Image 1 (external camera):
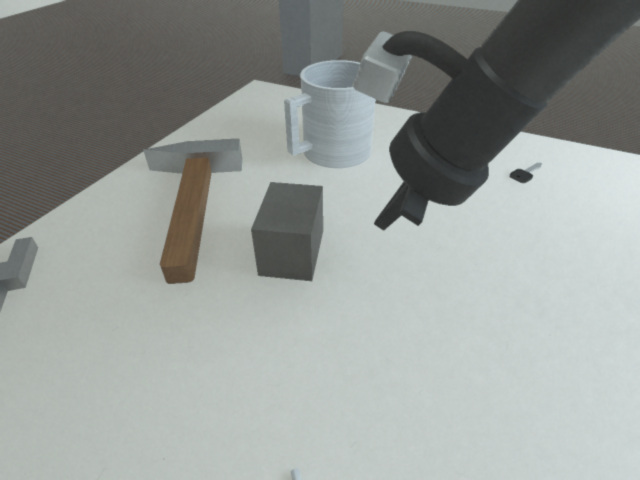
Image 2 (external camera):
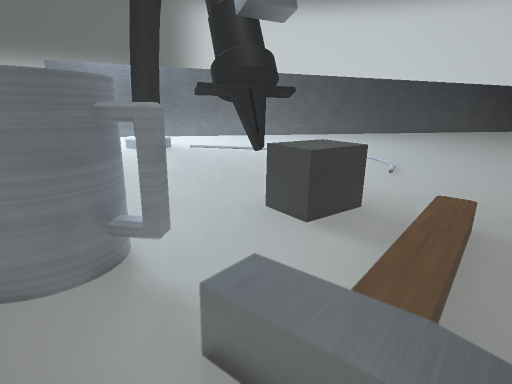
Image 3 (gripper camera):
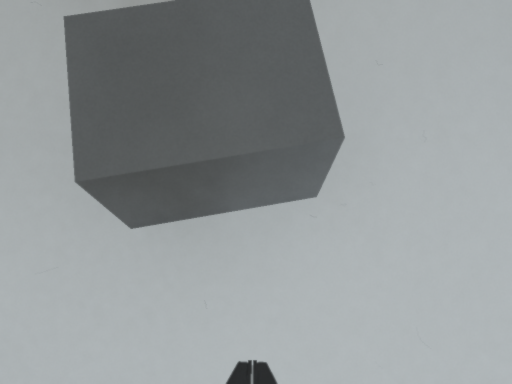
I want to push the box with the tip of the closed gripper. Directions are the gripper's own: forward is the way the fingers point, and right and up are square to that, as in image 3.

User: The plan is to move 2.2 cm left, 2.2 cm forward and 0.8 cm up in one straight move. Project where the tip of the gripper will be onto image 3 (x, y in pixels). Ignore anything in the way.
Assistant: [178, 308]

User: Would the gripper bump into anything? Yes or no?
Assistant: No

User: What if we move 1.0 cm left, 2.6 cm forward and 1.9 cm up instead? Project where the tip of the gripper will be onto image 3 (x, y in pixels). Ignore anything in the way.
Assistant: [220, 268]
